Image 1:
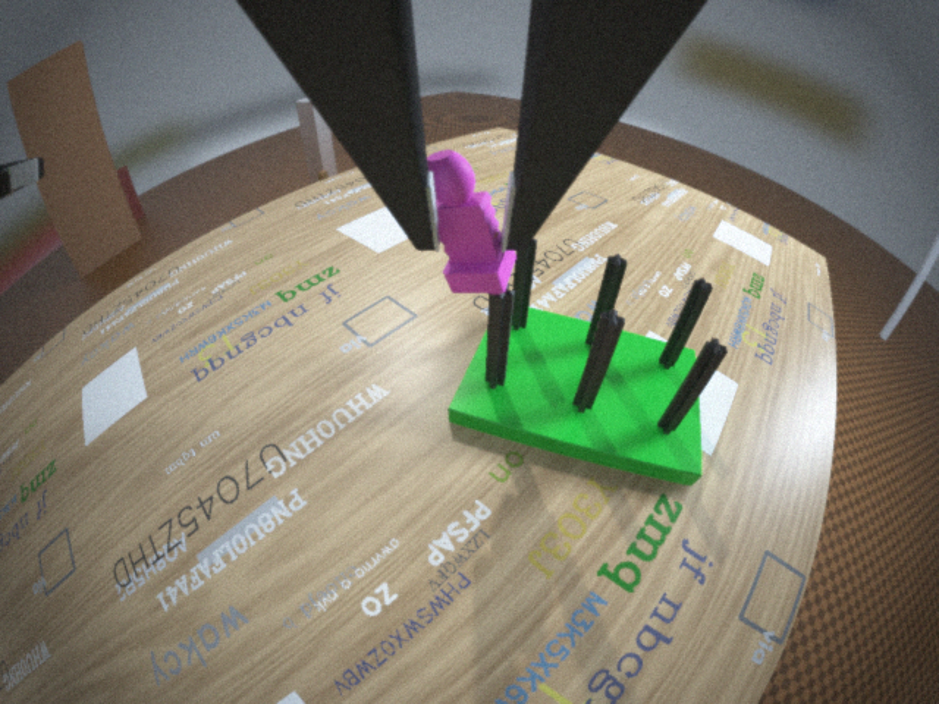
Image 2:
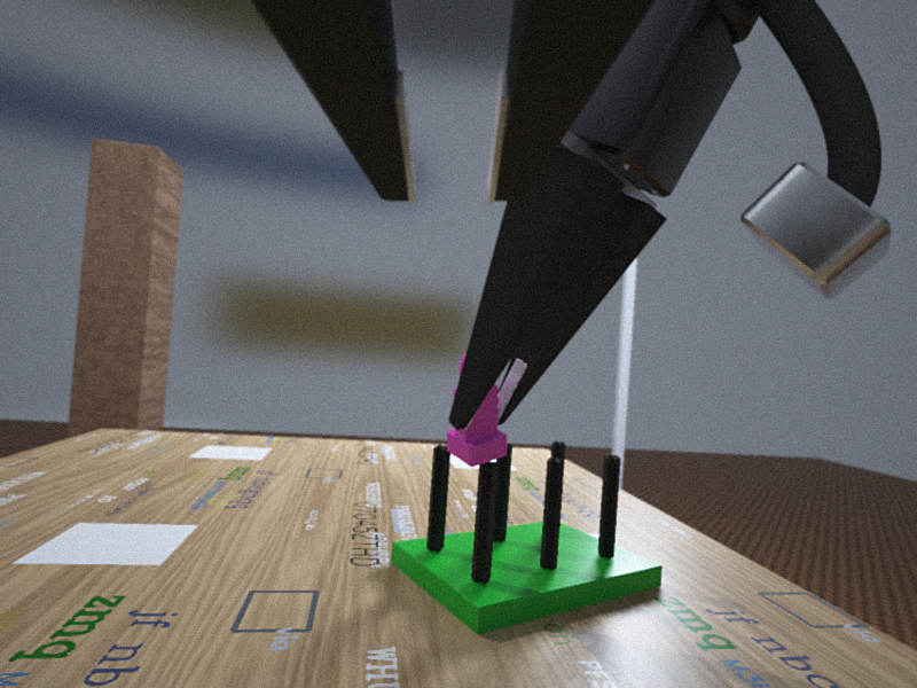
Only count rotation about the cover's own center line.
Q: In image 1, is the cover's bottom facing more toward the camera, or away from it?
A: away
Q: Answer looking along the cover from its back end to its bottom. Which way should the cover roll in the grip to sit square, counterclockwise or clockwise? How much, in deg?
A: 18° counterclockwise
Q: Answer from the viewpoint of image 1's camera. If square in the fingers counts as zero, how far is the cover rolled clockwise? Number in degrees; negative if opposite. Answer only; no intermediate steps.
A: 18
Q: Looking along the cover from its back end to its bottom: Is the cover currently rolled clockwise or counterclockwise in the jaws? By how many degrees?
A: 18° clockwise
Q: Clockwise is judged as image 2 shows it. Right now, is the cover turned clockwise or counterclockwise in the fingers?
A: clockwise
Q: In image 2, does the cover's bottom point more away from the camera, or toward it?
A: away
